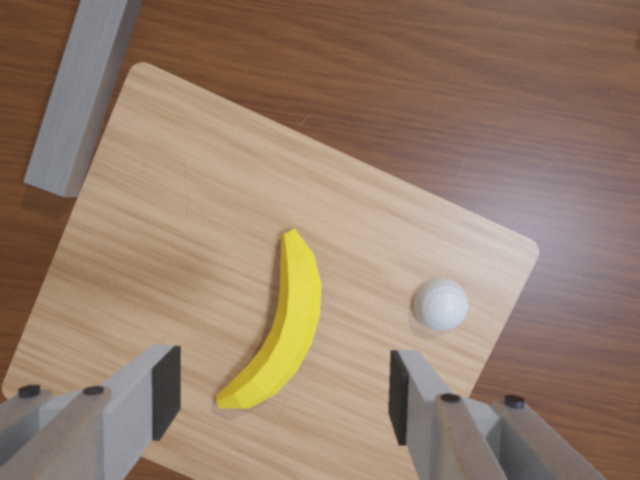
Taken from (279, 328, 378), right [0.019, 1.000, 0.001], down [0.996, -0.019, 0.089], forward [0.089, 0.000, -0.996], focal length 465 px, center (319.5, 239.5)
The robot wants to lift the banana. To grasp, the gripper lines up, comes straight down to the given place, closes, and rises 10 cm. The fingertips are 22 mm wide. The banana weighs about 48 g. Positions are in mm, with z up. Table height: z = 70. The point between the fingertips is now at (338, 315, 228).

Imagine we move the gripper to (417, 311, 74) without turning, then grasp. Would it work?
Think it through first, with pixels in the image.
Open fingertips: (247, 403) and (349, 405)
Their height above the table: 4 mm
Way in: a finger hits the banana at (242, 397).
Answer: No.
